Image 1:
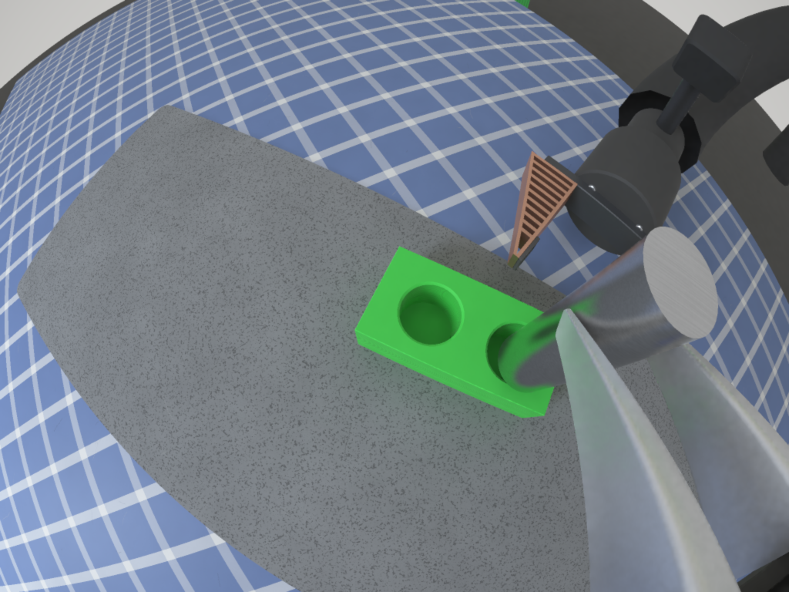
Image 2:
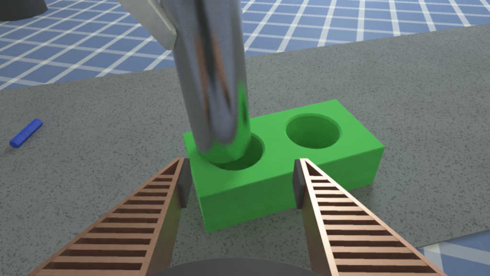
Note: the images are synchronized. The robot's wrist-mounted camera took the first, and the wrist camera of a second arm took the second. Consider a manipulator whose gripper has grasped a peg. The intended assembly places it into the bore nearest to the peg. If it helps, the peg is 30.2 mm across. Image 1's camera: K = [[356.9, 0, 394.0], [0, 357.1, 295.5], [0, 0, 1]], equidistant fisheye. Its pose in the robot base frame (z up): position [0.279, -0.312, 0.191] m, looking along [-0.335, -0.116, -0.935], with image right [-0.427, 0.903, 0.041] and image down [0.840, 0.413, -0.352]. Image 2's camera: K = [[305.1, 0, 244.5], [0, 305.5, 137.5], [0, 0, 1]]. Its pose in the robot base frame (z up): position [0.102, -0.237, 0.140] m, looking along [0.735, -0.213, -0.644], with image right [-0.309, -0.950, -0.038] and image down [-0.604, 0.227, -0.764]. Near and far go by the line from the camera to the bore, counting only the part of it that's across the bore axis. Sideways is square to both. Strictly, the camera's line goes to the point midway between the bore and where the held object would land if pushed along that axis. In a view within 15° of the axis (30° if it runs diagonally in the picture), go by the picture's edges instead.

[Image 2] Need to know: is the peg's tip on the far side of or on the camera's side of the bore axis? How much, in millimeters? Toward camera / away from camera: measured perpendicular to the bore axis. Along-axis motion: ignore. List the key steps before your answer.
Image 2: tip at (223, 142), bore at (234, 148)
Image 1: tip at (526, 361), bore at (517, 352)
Let g be the gap along the axis, d the offset away from image 2's camera, and s the offset to the right in image 2
s ≈ -5.8 mm
In image 2 it looks 3.8 mm out along the axis: 0.74 g + 0.67 d + 0.02 s = 3.8
In image 1 it looks 1.9 mm out along the axis: 0.42 g - 0.81 d - 0.4 s = 1.9
Solving: g = 3.3 mm, d = 2.2 mm
Answer: Far side, 2.2 mm
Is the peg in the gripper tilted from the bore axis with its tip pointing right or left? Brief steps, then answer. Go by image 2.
Tip at (223, 142)
50 mm back along its center line: (209, 57)
If it were straight, that would be at (213, 55)
The difference has a component of 4.1 px left
At about 2.33 px/mm, that's 4.1 / 2.33 = 1.8 mm
Its tail end leans asin(1.8 / 50) = 2° that way, so its tip points right
Answer: Right
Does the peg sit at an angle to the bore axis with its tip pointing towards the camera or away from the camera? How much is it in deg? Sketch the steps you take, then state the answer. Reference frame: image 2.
Tip at (223, 142)
50 mm back along its center line: (209, 57)
If it were straight, that would be at (213, 55)
The difference has a component of 1.7 px towards the camera
At about 1.01 px/mm, that's 1.7 / 1.01 = 1.7 mm
Its tail end leans asin(1.7 / 50) = 2° that way, so its tip points away from the camera
Answer: Away, 2°
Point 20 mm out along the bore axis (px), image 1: (533, 342)
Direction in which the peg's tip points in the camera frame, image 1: [-0.09, 0.36, 0.93]
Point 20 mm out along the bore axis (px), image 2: (232, 119)
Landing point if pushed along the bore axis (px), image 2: (224, 147)
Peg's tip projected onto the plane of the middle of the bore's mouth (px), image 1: (524, 362)
